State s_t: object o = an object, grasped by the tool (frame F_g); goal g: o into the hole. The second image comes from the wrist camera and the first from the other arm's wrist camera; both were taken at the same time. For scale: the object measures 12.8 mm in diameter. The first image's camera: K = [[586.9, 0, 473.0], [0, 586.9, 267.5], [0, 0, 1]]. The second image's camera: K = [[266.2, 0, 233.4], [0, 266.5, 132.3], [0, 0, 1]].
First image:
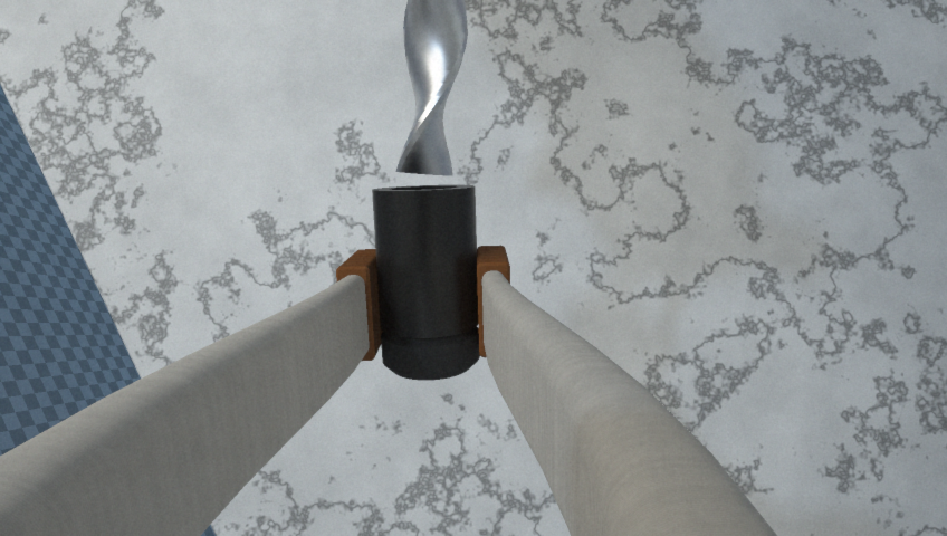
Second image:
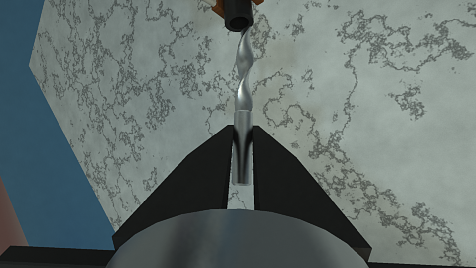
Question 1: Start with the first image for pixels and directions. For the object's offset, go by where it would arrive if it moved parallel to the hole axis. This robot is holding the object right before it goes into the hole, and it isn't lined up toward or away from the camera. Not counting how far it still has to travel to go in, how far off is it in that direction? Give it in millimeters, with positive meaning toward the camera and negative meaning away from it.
-7.2 mm

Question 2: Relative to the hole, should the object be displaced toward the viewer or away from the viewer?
Toward the viewer

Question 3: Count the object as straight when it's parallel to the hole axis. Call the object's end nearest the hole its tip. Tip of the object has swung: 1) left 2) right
1

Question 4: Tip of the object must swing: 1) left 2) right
2
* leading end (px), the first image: (424, 173)
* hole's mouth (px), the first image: (423, 187)
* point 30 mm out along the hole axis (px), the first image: (416, 26)
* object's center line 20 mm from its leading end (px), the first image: (432, 73)
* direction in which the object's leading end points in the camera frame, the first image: [-0.09, 0.97, 0.21]
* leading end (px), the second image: (246, 30)
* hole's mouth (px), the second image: (239, 23)
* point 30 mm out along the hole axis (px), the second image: (242, 62)
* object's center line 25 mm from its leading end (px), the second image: (245, 64)
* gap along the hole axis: 0.26 cm
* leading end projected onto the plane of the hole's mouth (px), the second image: (245, 27)
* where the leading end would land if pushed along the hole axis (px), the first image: (425, 186)
